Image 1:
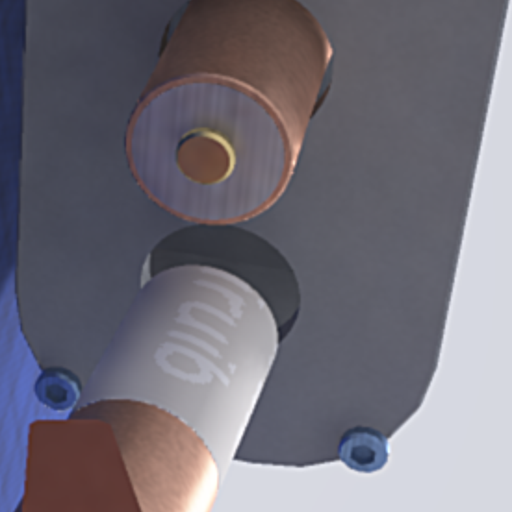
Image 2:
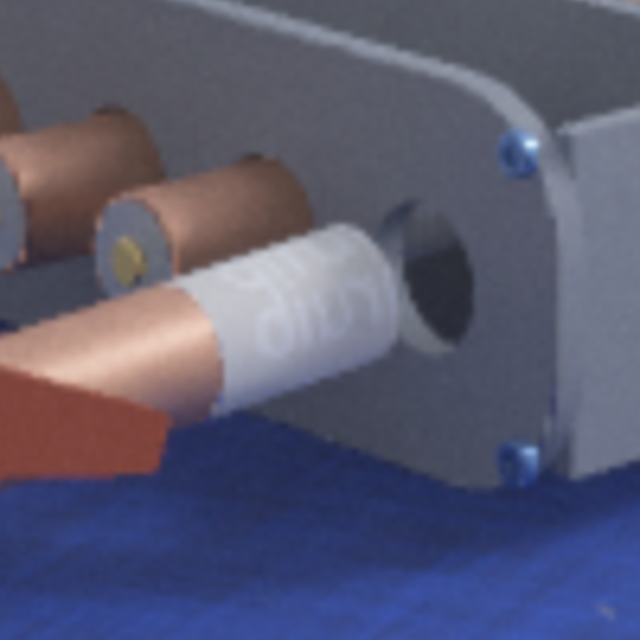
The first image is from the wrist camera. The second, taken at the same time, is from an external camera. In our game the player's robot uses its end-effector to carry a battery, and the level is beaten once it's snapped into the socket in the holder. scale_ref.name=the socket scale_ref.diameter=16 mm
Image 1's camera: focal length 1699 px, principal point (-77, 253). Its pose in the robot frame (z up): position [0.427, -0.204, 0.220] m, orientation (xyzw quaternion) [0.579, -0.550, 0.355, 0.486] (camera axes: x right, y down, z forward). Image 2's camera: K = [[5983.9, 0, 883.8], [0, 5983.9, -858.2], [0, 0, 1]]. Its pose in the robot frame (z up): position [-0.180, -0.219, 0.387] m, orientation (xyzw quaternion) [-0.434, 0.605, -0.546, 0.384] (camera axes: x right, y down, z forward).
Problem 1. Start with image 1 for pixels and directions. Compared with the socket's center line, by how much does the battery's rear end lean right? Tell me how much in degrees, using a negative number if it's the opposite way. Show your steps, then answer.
Leading end at (204, 328)
20 mm back along its center line: (146, 446)
If it were straight, that would be at (159, 451)
The difference has a component of 14.5 px left
At about 11.69 px/mm, that's 14.5 / 11.69 = 1.2 mm
Its rear end leans asin(1.2 / 20) = 3° that way, so its leading end points right
Answer: -3
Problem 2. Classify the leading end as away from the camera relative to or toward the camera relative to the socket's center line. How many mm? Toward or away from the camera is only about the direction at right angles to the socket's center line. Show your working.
Image 1: leading end at (204, 328), socket at (219, 292)
Image 2: leading end at (357, 292), socket at (423, 277)
Let g be the gap along the axis, d the offset away from image 1's camera, and s the offset to the right in image 1
s ≈ -0.2 mm
In image 1 it looks 3.7 mm out along the axis: 0.55 g + 0.83 d = 3.7
In image 2 it looks 6.9 mm out along the axis: 0.78 g - 0.52 d - 0.34 s = 6.9
Solving: g = 8.1 mm, d = -0.9 mm
Answer: 0.9 mm toward
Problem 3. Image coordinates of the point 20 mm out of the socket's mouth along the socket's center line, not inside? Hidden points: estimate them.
(178, 406)
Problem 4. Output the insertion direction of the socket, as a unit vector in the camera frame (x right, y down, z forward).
[0.33, -0.50, 0.80]
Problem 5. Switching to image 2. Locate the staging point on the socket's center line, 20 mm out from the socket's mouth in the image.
(274, 318)
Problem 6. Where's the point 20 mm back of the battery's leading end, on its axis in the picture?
(204, 344)
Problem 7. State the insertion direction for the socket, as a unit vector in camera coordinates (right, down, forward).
[0.70, -0.07, 0.71]
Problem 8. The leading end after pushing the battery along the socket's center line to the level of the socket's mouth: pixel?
(417, 275)
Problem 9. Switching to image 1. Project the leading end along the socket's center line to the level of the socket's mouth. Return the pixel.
(220, 284)
